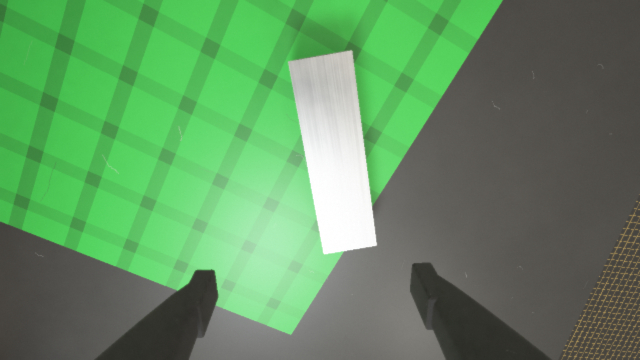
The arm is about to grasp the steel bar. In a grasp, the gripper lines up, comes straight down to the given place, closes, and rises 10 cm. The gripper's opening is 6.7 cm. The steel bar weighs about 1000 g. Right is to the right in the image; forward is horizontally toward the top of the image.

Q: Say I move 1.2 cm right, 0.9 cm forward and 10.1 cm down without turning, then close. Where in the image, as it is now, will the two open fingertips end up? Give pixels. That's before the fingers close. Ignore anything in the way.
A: (276, 167) and (386, 165)

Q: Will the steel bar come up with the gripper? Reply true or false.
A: false

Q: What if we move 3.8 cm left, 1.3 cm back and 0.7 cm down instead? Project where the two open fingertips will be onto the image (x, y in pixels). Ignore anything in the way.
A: (122, 302) and (301, 296)

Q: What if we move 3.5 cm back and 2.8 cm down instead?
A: (240, 310) and (387, 305)
